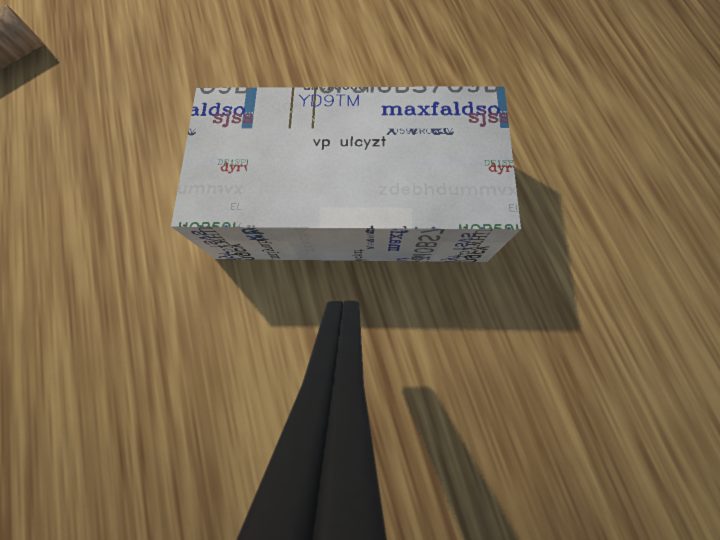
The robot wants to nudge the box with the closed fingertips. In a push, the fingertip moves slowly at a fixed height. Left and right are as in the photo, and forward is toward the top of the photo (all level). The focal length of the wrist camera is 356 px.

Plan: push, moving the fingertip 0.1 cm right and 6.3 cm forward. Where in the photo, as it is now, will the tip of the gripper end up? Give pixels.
(347, 160)

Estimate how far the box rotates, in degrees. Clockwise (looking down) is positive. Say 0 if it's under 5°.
0
